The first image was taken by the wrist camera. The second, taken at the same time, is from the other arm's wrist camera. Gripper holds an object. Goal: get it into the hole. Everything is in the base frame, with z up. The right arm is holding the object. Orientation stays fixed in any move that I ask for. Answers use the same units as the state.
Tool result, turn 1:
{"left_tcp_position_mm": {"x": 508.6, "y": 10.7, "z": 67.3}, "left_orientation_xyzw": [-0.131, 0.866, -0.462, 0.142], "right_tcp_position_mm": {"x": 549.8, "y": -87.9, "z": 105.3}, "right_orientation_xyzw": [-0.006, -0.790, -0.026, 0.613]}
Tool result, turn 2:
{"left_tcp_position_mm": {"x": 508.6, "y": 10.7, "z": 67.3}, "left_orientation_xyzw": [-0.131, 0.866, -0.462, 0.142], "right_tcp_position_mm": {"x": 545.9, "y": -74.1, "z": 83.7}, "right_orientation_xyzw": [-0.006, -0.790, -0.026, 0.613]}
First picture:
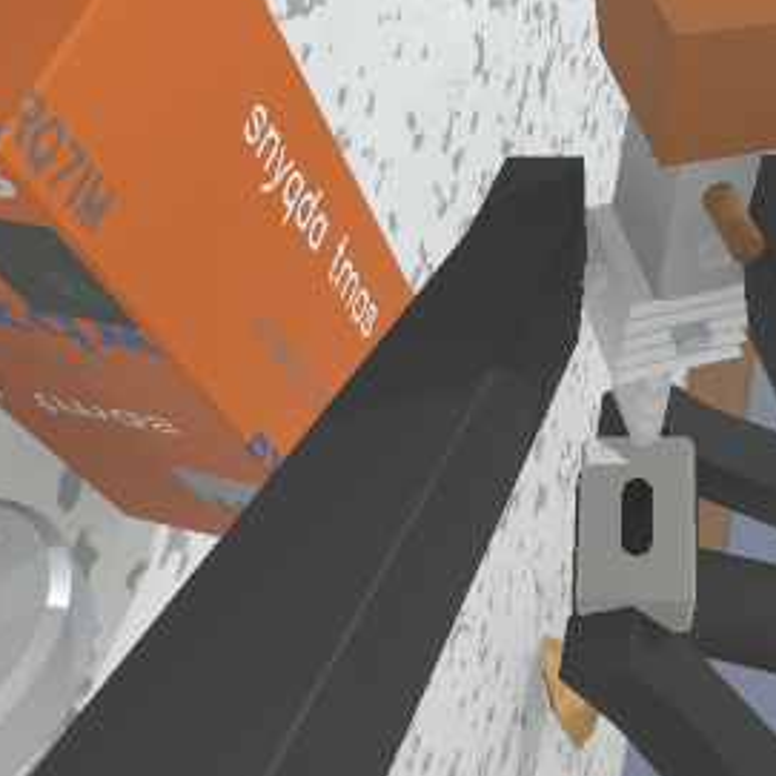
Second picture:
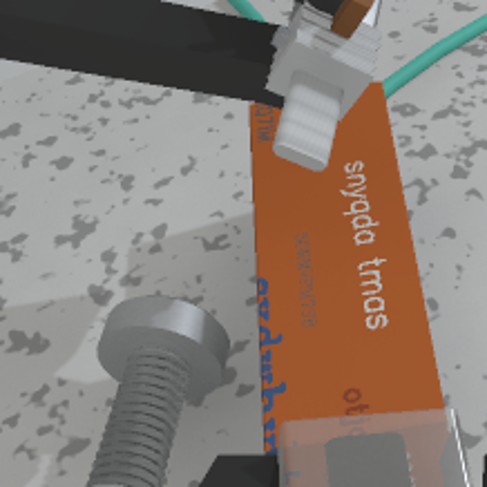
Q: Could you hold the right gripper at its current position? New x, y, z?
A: {"x": 545.9, "y": -74.1, "z": 83.7}
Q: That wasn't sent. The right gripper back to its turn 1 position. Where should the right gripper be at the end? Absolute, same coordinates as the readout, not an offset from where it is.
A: {"x": 549.8, "y": -87.9, "z": 105.3}
